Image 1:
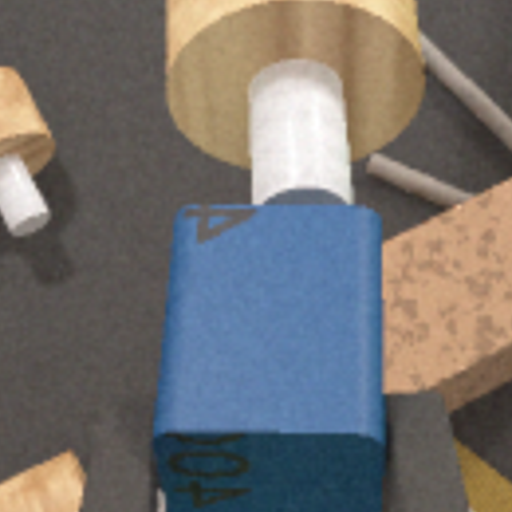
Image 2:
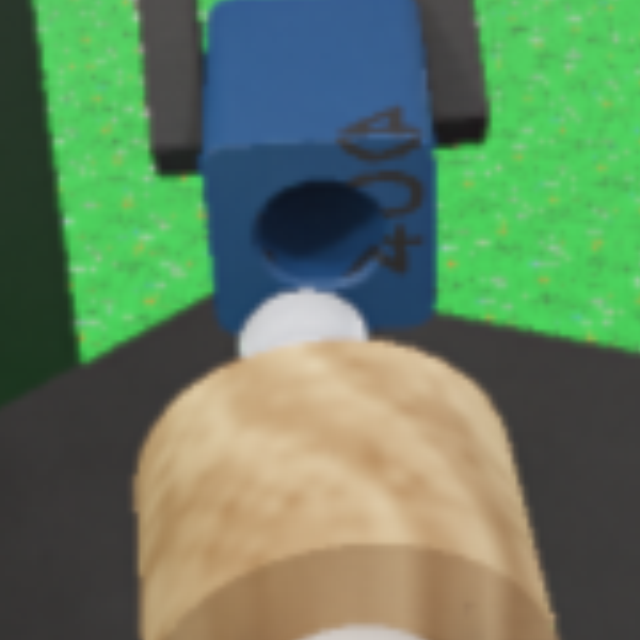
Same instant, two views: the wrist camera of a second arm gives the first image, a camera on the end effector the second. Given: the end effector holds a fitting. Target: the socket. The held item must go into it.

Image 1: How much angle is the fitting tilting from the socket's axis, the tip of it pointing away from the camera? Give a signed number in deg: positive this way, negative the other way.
0
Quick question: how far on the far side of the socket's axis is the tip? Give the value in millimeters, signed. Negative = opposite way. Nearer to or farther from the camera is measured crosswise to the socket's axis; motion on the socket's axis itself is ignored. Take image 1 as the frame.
4.2
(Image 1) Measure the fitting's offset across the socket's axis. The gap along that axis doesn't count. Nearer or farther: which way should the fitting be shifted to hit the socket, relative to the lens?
Nearer
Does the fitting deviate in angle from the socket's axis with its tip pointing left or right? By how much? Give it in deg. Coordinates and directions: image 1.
right, 4 degrees
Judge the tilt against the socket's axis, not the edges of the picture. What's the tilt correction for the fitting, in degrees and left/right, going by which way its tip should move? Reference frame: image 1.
4° left
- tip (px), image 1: [303, 216]
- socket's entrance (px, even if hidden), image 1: [281, 265]
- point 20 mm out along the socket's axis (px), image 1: [286, 130]
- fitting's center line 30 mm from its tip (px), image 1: [292, 35]
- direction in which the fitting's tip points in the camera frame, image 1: [0.04, 0.80, -0.60]
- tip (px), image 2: [302, 338]
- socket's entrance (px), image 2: [321, 236]
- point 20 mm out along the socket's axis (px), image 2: [326, 370]
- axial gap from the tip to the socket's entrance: 10.3 mm
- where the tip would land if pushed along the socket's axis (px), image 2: [301, 271]
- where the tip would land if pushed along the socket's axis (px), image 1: [301, 287]
